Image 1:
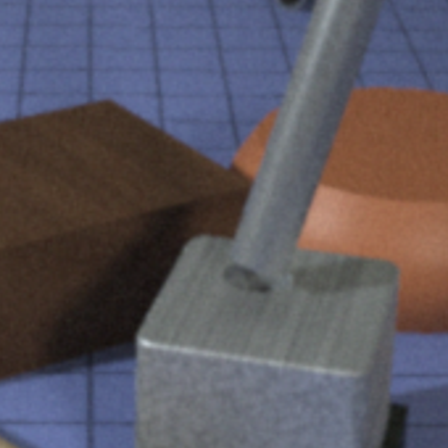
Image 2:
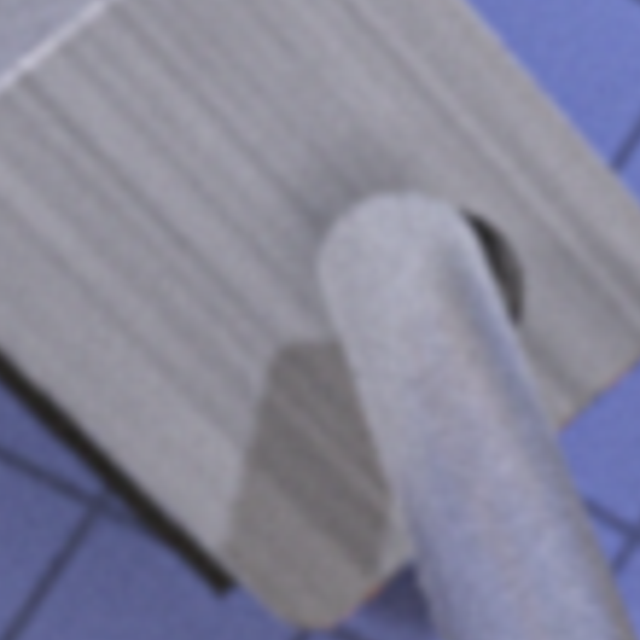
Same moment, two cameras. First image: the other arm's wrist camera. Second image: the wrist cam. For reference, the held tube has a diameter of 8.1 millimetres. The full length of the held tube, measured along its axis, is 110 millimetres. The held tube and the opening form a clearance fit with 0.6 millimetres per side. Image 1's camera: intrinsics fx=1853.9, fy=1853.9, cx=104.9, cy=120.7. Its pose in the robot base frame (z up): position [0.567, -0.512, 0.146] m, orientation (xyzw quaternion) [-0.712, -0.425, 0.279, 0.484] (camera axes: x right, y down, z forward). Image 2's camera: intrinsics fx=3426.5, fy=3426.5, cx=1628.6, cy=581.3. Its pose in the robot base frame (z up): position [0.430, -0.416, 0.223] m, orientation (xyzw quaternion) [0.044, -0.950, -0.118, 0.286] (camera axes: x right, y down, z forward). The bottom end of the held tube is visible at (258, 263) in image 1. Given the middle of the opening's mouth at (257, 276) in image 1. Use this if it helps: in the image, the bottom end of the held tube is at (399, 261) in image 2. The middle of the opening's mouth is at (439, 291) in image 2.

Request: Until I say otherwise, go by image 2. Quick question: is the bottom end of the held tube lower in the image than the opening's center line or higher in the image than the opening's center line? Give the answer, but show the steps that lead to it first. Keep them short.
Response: Leading end at (399, 261), opening at (439, 291)
Gap along the axis ≈ 3.8 mm
Pushed straight in, it lands at (382, 249)
Its miss has a component of 47.6 px toward the top of the picture
Scale that way ≈ 18.08 px/mm
Offset = 47.6 / 18.08 = 2.6 mm
Answer: Higher

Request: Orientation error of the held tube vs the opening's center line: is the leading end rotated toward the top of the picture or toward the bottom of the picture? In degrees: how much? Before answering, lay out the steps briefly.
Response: Leading end at (399, 261)
30 mm back along its center line: (509, 557)
If it were straight, that would be at (556, 374)
The difference has a component of 183.0 px toward the bottom of the picture
At about 20.77 px/mm, that's 183.0 / 20.77 = 8.8 mm
Its back end leans asin(8.8 / 30) = 17° that way, so its leading end points toward the top of the picture
Answer: Up, 17 degrees
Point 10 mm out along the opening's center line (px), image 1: (260, 209)
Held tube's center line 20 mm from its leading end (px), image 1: (306, 124)
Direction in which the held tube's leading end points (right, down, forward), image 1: [-0.30, 0.92, 0.25]
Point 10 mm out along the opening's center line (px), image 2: (486, 325)
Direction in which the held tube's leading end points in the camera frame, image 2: [-0.43, -0.53, 0.73]
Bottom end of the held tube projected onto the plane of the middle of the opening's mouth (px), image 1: (256, 288)

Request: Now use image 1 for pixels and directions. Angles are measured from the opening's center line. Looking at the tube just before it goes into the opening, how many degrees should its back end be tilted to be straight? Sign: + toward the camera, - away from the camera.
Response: +9°

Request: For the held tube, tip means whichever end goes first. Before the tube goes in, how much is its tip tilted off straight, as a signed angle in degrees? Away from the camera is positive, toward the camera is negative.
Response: -9°
